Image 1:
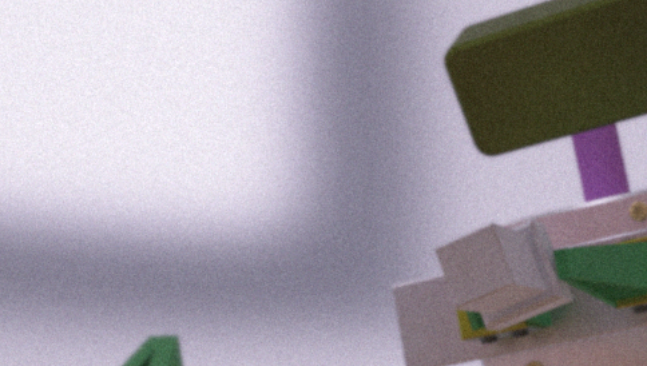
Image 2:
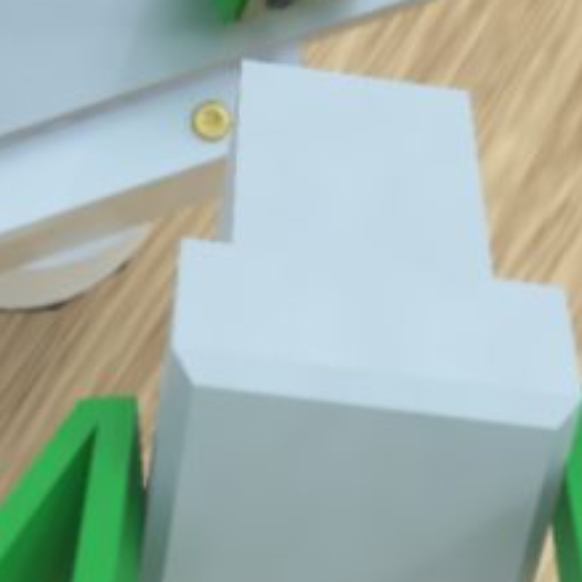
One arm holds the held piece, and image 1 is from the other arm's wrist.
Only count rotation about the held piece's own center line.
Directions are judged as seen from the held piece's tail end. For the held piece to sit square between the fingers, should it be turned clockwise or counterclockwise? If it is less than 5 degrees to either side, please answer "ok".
counterclockwise
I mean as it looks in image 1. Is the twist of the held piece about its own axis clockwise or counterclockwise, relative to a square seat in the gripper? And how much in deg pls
10 degrees counterclockwise
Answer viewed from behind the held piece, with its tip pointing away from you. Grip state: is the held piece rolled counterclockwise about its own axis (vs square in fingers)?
no
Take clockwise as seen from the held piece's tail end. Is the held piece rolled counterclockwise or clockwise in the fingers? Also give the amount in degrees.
10 degrees clockwise
